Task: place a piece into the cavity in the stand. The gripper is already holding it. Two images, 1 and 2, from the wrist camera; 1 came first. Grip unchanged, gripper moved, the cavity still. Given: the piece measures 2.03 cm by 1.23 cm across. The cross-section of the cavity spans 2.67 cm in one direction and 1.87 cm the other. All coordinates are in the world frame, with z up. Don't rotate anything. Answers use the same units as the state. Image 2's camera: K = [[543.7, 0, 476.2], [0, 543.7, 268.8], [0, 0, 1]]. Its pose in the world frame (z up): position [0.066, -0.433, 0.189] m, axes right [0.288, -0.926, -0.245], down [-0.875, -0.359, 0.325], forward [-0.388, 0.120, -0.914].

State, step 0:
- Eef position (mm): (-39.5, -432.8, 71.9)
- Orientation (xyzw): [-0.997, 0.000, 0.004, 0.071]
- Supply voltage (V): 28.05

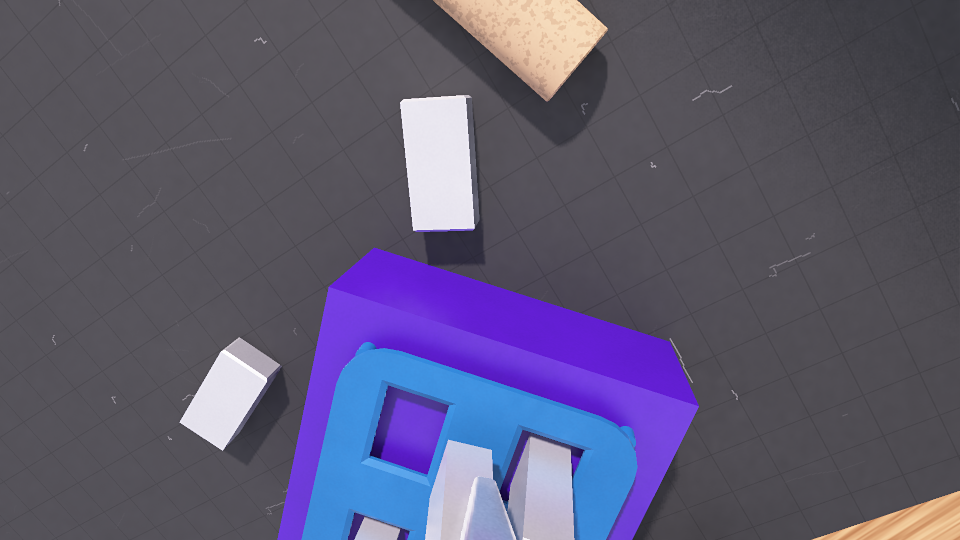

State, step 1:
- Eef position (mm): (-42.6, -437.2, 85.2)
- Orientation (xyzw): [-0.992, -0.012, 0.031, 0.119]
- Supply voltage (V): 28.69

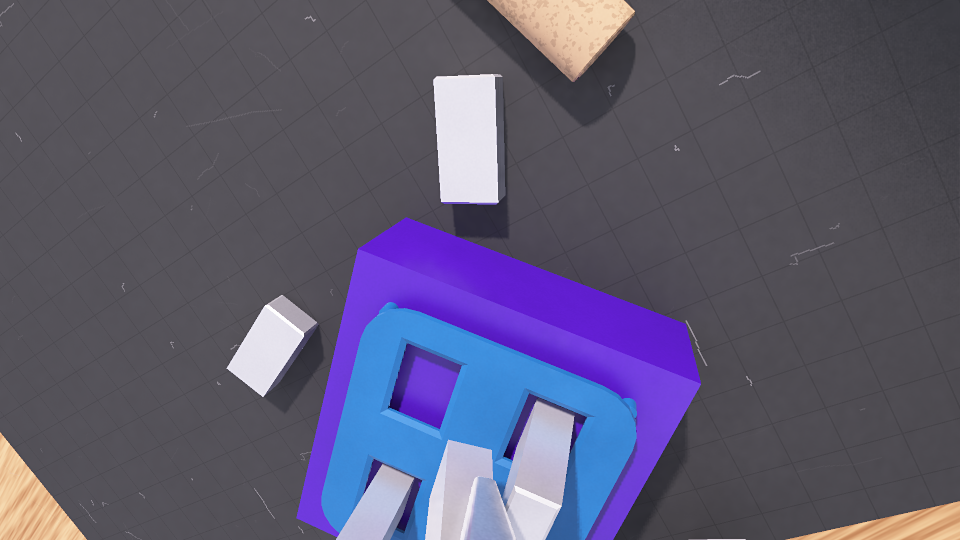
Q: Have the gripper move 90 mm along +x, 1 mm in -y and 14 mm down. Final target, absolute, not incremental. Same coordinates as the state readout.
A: (47.4, -438.2, 71.2)

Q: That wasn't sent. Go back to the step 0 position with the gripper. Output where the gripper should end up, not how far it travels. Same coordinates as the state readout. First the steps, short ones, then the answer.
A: Now at (-42.6, -437.2, 85.2)
Move by (3.1, 4.4, -13.3)
x: -42.6 + 3.1 = -39.5
y: -437.2 + 4.4 = -432.8
z: 85.2 - 13.3 = 71.9
Final answer: (-39.5, -432.8, 71.9)
